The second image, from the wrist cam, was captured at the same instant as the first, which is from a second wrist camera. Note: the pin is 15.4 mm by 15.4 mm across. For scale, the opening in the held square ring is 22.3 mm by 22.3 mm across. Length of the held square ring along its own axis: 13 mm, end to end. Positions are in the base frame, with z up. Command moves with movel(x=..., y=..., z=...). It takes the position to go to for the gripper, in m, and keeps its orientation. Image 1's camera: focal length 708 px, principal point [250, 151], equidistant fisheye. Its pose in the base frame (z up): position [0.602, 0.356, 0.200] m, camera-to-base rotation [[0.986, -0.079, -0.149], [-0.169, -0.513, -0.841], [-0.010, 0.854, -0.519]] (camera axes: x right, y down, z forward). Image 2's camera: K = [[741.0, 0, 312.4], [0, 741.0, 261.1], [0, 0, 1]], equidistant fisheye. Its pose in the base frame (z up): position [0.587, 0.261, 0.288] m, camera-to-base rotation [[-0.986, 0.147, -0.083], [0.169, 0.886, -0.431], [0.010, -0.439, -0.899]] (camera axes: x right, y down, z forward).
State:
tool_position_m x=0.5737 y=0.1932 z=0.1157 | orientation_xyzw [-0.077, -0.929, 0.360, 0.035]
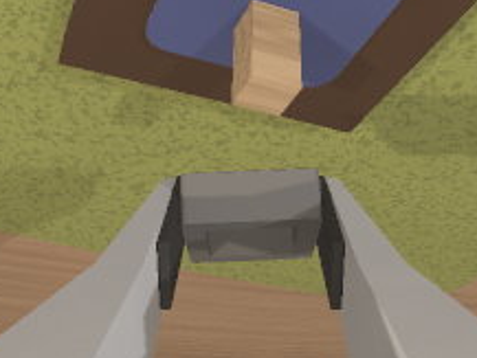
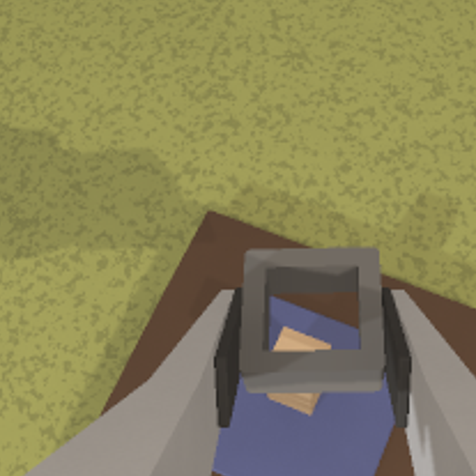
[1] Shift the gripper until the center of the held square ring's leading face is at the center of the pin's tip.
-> movel(x=0.5773, y=0.1878, z=0.0811)
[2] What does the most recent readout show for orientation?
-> [-0.077, -0.929, 0.360, 0.035]
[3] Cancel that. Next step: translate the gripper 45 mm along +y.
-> movel(x=0.5737, y=0.2382, z=0.1157)
